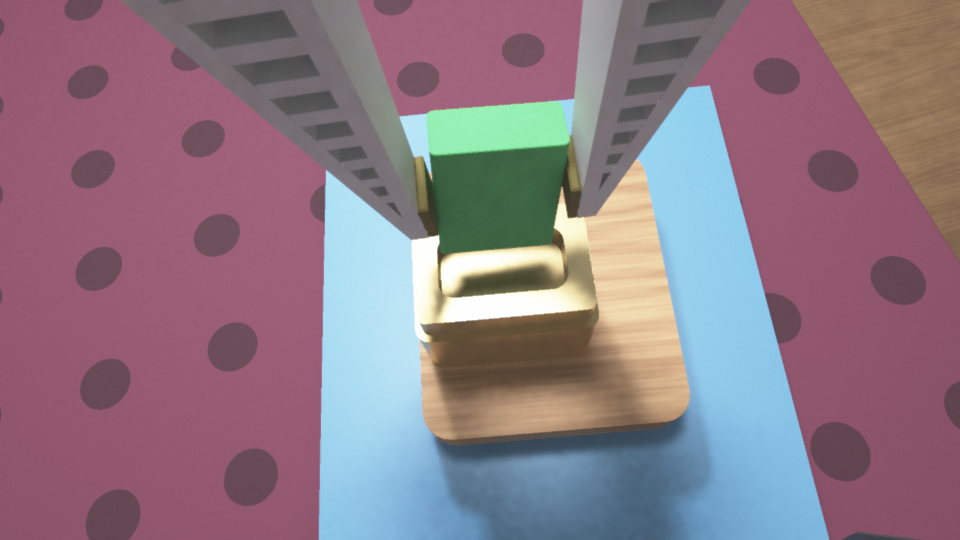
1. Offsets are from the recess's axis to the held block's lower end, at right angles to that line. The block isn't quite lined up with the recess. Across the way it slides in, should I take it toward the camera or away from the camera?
toward

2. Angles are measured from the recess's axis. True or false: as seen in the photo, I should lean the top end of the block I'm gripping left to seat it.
True

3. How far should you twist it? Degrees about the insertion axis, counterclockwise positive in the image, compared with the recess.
-2

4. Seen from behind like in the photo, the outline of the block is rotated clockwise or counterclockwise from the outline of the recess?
counterclockwise

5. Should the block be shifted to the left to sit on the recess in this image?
No

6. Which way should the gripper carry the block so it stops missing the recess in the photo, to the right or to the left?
It should carry it to the right.

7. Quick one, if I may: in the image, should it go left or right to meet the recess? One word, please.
right

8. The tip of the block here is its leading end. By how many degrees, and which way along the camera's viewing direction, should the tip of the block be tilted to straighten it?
8° away from the camera
